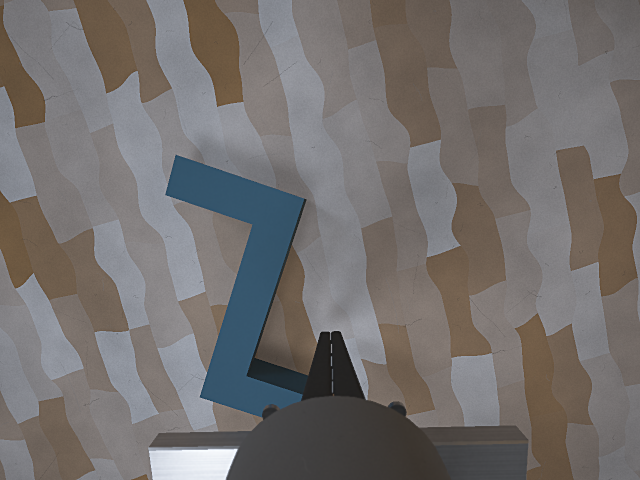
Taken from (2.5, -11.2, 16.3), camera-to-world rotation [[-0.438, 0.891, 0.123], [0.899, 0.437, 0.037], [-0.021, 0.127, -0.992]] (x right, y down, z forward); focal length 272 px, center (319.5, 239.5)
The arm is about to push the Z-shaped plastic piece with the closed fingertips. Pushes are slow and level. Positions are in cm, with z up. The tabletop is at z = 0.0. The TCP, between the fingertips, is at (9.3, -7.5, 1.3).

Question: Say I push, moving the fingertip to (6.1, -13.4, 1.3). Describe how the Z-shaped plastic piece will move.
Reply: It slides, and turns counterclockwise by about 15° (seen from above).
